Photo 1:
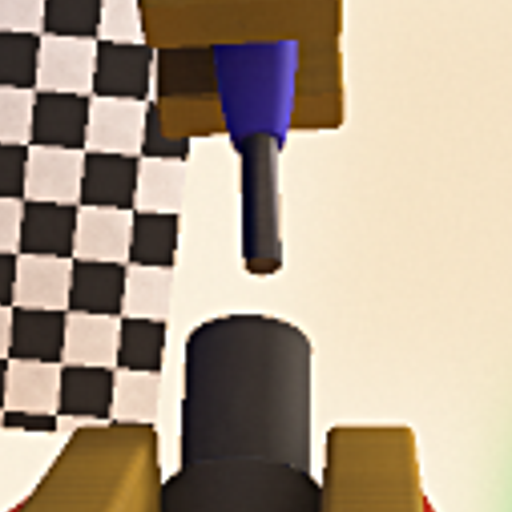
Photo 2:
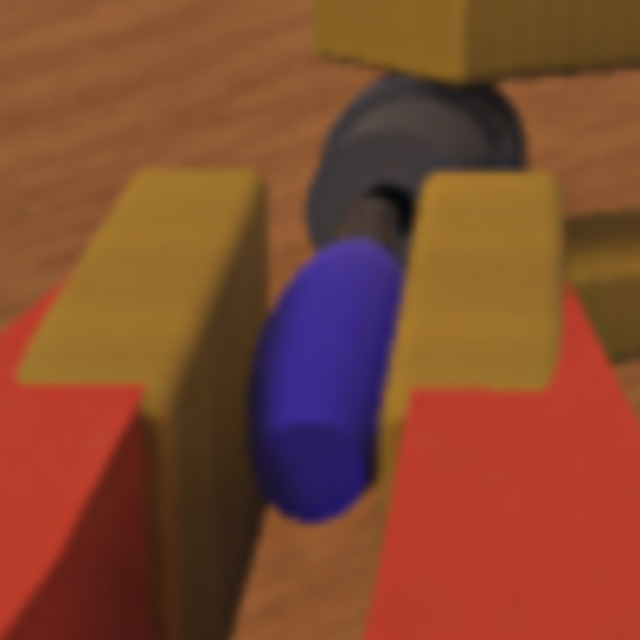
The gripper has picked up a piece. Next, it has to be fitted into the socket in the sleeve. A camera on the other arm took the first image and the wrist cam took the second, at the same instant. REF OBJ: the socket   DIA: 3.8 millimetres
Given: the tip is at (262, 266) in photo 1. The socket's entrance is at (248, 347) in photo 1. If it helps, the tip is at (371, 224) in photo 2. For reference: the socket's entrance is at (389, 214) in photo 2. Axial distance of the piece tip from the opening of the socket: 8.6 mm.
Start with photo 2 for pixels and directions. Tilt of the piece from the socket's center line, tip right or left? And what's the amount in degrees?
Left, 5 degrees
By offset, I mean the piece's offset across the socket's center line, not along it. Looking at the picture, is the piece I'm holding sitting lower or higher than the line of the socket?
higher
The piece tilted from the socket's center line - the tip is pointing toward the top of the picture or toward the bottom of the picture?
Up
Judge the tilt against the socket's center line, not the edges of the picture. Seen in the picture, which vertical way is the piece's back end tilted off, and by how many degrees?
Down, 3°
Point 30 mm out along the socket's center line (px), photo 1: (259, 88)
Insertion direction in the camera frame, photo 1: [0.00, 0.91, -0.41]
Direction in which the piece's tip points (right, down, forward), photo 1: [0.06, 0.94, -0.33]
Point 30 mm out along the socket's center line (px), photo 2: (313, 315)
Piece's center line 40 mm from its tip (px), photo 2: (320, 429)
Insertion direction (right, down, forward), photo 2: [0.09, -0.25, 0.96]
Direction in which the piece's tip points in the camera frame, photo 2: [0.00, -0.31, 0.95]
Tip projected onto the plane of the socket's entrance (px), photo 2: (390, 199)
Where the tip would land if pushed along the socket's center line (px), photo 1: (259, 347)
